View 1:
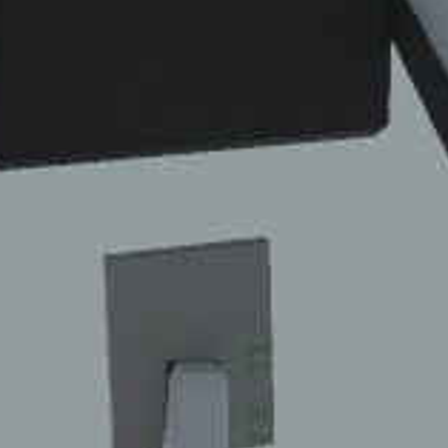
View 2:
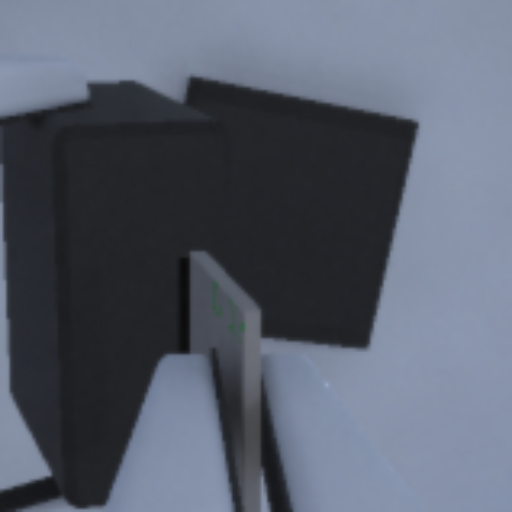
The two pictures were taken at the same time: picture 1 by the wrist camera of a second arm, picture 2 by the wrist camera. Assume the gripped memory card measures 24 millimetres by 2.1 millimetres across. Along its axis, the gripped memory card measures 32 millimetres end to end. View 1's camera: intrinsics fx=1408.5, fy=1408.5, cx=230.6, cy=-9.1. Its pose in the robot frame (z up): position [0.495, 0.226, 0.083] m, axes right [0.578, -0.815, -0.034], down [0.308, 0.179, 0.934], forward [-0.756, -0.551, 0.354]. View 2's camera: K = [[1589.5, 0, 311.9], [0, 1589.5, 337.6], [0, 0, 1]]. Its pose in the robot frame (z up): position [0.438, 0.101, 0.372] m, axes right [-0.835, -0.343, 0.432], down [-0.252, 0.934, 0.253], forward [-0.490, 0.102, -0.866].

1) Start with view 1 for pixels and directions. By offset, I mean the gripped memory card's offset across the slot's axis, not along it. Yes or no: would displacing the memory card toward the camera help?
No

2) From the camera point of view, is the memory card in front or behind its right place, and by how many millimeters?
In front, 3 mm

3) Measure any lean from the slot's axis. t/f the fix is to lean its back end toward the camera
false

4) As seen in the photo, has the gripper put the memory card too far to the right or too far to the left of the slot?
It has put it too far to the right.

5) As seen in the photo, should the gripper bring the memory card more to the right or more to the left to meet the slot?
It should bring it more to the left.

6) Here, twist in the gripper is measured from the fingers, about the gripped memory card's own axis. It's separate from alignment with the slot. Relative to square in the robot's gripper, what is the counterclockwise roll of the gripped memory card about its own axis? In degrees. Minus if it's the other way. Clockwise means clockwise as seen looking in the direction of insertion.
1
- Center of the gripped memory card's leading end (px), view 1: (187, 247)
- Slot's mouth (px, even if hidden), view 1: (142, 114)
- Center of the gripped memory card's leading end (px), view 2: (198, 342)
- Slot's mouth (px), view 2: (188, 342)
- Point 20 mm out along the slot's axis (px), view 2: (228, 382)
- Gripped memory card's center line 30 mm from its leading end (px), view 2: (248, 411)
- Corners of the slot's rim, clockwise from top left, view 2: (178, 257), (197, 256), (199, 424), (180, 426)
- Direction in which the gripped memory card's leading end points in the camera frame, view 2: [-0.25, -0.25, 0.93]
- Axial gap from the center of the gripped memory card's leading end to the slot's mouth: 19 mm
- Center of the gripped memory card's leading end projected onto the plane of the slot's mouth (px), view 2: (162, 307)
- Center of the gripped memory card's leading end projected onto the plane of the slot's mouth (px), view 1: (185, 120)

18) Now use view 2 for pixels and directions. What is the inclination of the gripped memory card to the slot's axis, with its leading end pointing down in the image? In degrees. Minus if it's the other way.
1

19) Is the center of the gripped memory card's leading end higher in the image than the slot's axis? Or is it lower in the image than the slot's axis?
Higher

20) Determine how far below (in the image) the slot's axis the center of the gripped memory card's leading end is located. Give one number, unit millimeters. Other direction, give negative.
-6
